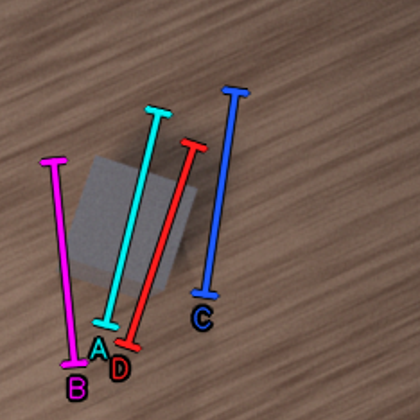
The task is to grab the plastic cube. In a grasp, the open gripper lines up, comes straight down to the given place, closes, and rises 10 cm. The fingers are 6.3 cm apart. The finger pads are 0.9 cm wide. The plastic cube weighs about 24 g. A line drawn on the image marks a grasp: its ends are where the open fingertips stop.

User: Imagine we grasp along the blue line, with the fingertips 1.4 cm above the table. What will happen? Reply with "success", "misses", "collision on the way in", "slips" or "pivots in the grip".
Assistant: misses
